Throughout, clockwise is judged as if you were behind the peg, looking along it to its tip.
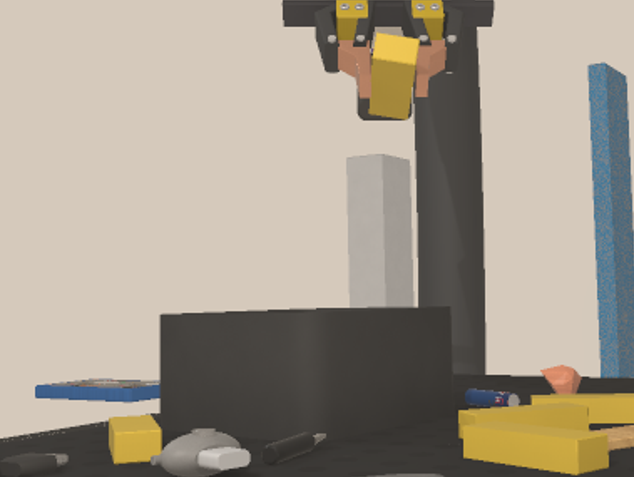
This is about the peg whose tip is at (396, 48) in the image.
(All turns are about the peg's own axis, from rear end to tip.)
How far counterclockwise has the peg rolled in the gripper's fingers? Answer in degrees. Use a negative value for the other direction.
10

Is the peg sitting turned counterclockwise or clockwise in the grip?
Counterclockwise
